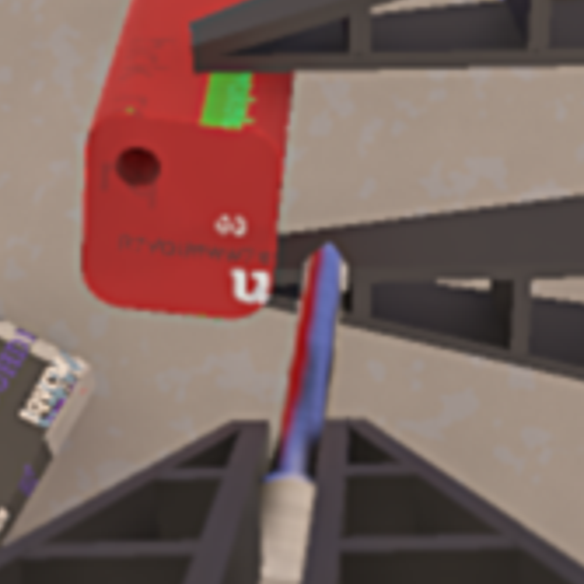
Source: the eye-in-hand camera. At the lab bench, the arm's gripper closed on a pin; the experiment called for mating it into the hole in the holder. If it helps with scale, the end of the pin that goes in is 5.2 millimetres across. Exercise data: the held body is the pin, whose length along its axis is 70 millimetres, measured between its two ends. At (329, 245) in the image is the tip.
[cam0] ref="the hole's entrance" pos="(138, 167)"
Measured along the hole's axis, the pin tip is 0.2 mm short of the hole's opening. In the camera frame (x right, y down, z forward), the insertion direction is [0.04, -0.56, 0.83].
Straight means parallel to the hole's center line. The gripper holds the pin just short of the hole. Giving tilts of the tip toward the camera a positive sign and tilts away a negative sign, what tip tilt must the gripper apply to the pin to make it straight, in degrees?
+8°
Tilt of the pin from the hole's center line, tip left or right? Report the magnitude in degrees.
right, 3°
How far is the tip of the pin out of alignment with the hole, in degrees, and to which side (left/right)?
3 degrees, right
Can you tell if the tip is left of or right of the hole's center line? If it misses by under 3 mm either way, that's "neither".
right
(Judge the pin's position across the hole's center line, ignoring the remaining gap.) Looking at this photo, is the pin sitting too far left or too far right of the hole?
It's sitting too far right.
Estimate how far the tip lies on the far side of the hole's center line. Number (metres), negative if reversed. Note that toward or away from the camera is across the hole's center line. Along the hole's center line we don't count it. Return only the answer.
0.0072
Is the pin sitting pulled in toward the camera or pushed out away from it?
Pushed out away from the camera, 7.2 mm.
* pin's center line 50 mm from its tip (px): (301, 429)
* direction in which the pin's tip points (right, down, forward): [0.06, -0.42, 0.90]
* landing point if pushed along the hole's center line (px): (329, 245)
